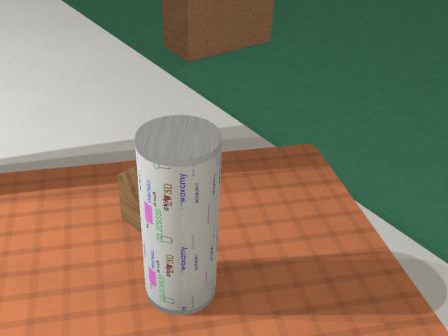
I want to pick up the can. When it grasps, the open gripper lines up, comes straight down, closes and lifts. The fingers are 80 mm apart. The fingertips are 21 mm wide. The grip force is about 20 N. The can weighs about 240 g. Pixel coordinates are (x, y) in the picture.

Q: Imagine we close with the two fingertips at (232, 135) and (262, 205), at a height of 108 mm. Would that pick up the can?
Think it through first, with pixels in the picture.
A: Way in: clear.
Between the pads: nothing. They close 6 mm to the side of it.
Answer: No
